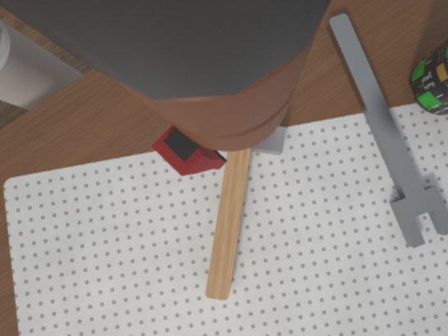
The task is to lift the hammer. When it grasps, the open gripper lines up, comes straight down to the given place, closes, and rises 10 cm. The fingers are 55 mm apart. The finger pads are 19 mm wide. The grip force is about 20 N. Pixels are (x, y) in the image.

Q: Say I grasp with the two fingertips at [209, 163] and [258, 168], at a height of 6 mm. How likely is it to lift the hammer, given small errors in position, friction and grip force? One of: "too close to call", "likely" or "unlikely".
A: likely
